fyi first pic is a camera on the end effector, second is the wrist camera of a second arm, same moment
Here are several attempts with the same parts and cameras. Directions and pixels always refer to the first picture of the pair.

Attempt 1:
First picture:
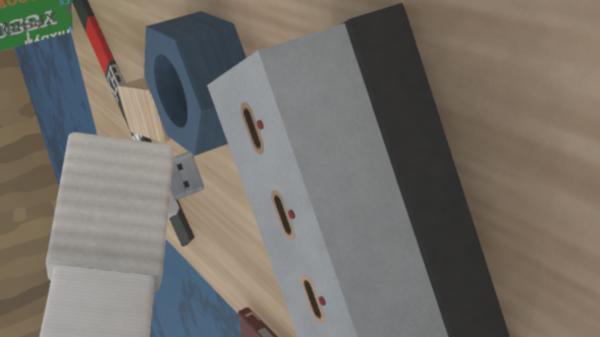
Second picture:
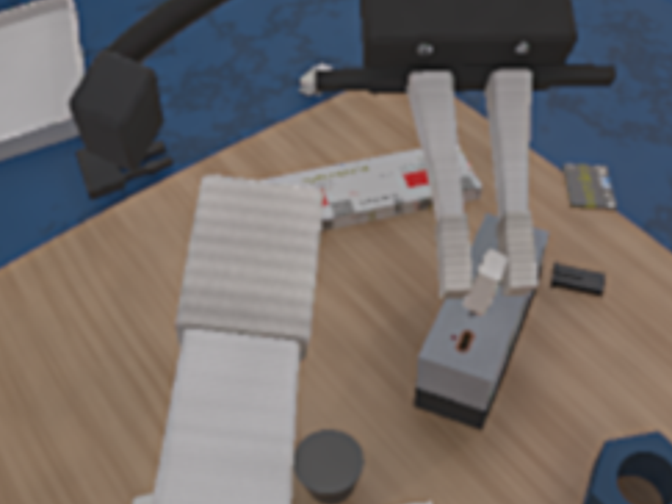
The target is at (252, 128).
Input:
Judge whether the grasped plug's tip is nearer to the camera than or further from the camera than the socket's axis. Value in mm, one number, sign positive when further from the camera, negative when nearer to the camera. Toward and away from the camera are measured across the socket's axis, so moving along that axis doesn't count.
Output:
0.5
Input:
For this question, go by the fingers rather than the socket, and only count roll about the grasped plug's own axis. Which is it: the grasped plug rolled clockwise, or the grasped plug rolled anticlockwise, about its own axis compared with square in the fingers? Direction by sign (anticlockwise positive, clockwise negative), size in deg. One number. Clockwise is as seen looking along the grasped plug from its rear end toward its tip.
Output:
-27
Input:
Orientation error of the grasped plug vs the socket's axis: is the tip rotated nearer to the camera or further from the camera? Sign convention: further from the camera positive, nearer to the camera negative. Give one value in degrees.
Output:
-10
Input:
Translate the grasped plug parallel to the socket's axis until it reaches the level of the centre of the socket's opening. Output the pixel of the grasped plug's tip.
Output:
(258, 147)
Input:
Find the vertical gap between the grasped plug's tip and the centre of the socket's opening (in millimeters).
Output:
14.3

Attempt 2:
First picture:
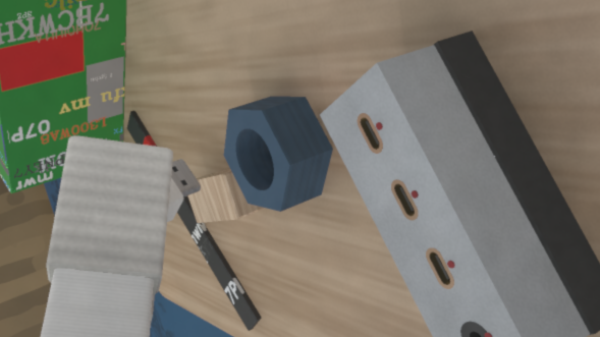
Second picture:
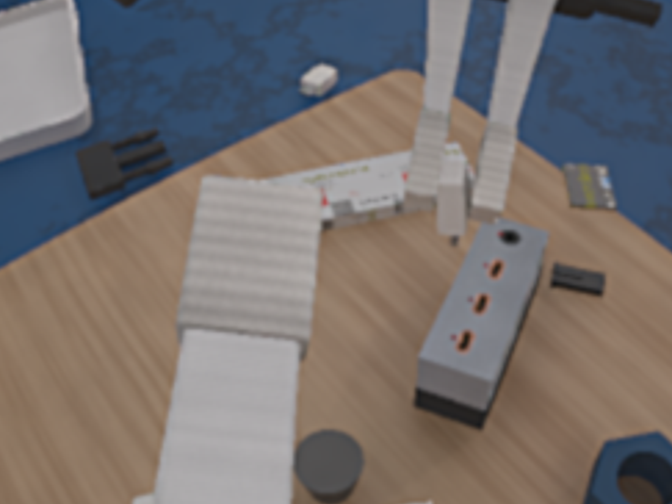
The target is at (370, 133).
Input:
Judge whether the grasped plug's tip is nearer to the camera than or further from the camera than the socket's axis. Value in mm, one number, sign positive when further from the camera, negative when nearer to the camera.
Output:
-5.9
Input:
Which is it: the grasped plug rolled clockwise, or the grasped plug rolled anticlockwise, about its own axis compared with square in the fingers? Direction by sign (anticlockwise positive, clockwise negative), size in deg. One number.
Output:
-1
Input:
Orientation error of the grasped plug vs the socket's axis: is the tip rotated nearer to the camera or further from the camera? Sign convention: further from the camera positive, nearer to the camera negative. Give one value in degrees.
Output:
6
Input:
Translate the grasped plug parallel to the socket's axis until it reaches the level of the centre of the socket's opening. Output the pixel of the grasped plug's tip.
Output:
(378, 108)
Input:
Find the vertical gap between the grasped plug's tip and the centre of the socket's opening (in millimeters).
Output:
54.9
